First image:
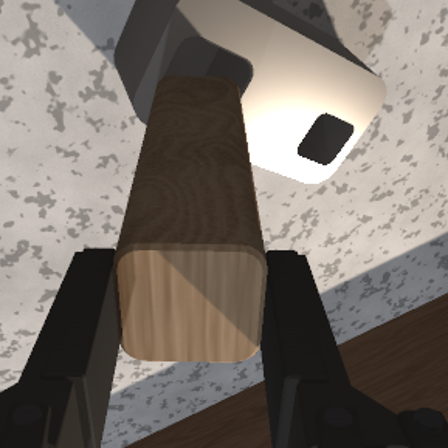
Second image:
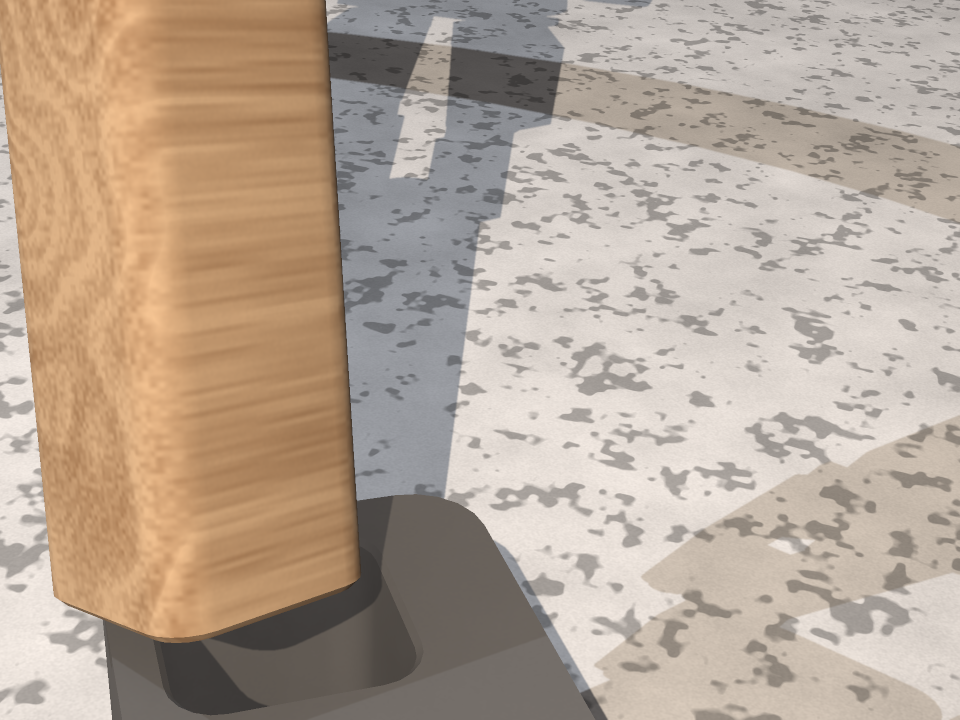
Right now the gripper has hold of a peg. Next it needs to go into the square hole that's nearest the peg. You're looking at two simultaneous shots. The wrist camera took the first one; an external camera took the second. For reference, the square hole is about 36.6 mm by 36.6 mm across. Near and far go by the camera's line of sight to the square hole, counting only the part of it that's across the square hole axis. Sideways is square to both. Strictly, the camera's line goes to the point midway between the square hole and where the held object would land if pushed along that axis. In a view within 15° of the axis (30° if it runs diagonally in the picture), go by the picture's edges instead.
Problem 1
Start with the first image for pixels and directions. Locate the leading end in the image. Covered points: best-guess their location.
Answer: x=197, y=117
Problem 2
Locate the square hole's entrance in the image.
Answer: x=203, y=88
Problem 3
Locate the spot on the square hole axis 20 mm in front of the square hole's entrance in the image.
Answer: x=217, y=109
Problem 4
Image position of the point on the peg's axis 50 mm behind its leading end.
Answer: x=195, y=161
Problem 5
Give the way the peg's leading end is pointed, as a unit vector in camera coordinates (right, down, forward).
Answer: [-0.01, -0.58, 0.82]
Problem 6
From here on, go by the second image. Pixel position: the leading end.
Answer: x=208, y=590
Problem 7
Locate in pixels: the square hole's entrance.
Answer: x=280, y=616
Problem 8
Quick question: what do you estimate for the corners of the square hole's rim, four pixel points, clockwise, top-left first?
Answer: x=144, y=564, x=365, y=531, x=428, y=672, x=177, y=718
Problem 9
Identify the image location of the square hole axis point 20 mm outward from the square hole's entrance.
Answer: x=277, y=508
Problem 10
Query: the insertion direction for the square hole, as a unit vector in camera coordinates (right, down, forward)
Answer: [-0.05, 0.88, 0.48]
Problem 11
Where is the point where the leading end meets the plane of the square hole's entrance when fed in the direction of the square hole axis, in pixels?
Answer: x=210, y=629
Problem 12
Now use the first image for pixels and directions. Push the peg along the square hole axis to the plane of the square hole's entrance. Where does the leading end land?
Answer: x=193, y=109
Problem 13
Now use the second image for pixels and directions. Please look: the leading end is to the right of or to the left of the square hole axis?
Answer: Left
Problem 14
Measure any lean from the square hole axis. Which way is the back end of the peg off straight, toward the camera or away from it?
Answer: Away from the camera, by 19°.
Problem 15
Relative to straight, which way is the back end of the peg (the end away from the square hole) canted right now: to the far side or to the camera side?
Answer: Far side
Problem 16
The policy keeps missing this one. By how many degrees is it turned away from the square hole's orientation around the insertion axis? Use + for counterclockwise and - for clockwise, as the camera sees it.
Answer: 27°
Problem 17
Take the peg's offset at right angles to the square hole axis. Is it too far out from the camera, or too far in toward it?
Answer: Too far in toward the camera, 2.1 mm.
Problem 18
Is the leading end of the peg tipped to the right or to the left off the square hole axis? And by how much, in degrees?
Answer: Right, 2°
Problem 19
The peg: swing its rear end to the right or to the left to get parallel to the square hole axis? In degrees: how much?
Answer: Right, 2°
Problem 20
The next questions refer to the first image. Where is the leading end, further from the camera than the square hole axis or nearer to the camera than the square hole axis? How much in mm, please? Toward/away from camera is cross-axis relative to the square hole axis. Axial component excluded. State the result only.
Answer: Further, 6.0 mm
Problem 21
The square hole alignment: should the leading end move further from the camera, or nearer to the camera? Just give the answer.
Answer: Nearer
